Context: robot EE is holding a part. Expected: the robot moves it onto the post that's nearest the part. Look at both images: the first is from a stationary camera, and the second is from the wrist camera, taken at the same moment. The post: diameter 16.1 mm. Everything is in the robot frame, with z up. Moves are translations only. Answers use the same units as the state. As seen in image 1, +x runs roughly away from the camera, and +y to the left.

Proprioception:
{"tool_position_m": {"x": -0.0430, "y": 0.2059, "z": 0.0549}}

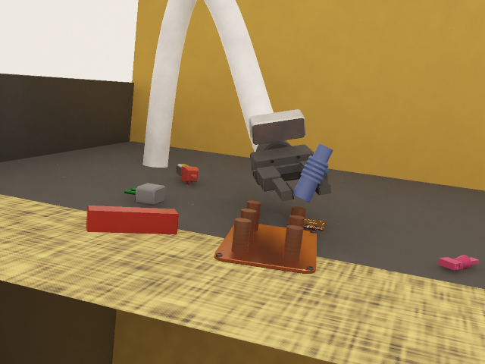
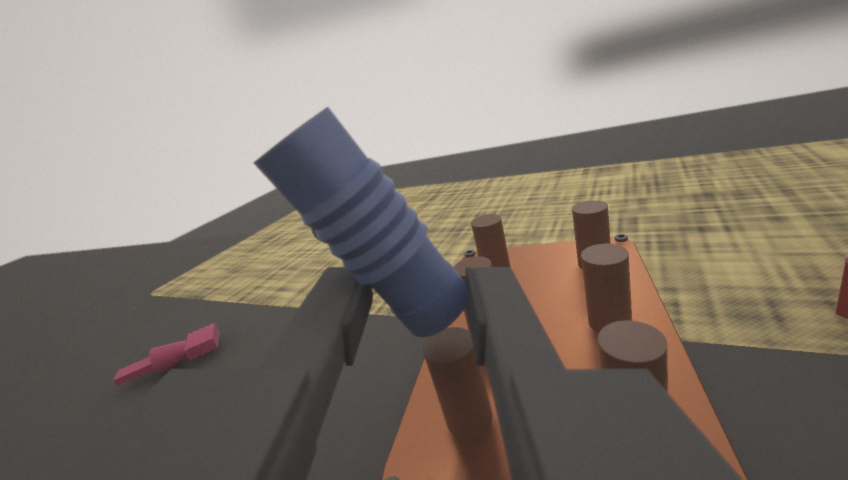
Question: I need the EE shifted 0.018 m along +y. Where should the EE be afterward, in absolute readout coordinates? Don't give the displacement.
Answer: {"x": -0.0430, "y": 0.2239, "z": 0.0549}
